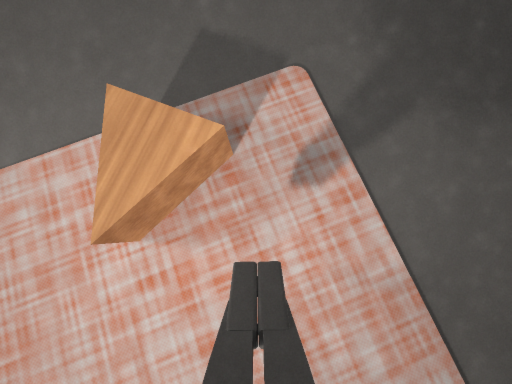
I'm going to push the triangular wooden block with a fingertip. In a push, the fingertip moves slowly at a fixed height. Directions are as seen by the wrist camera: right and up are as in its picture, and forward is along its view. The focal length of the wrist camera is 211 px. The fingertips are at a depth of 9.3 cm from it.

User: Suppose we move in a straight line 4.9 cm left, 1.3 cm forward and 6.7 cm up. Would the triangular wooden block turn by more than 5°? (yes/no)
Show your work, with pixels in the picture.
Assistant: The push goes from (257, 270) to (160, 128).
In the picture, it goes mostly up.
The center of mass is at (160, 160). Projected to the push's height, it's at (146, 150).
The push's line passes right of the center of mass.
Pushing up, right of the center of mass, turns it counterclockwise.
Answer: yes
